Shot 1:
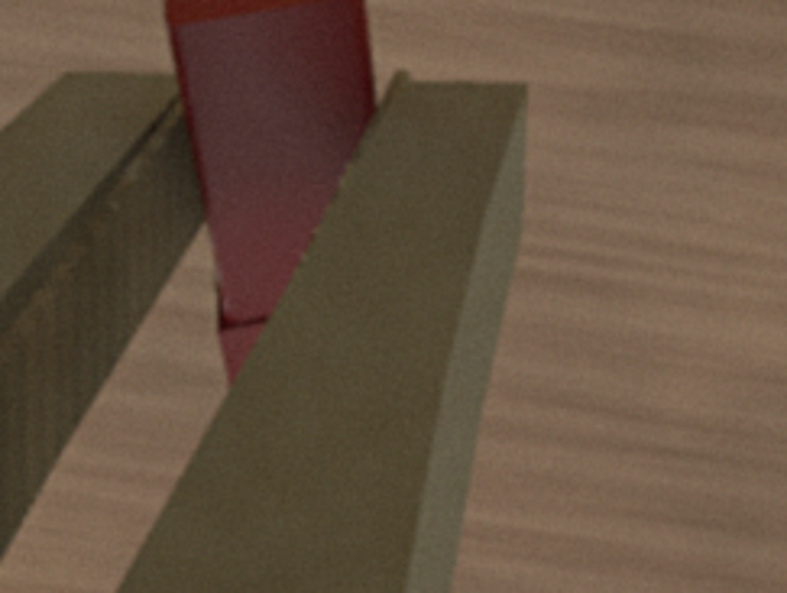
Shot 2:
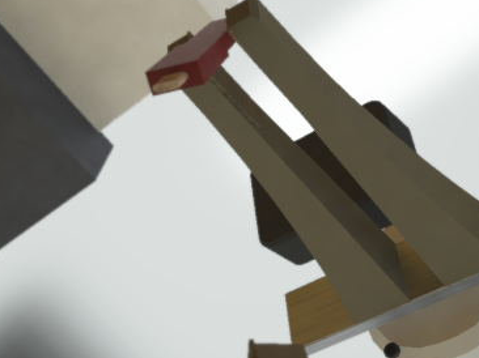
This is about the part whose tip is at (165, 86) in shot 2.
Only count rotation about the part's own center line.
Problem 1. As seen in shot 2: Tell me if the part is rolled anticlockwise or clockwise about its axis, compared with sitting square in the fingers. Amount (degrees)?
Clockwise, 16°
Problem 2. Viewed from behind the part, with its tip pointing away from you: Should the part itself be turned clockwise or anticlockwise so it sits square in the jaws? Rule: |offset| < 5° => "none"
Clockwise
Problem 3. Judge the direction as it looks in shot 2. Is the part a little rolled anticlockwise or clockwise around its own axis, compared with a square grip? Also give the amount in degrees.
Clockwise, 16°
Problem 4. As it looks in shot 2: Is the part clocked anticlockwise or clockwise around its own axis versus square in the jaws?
Clockwise
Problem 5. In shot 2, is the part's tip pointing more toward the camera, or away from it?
Toward
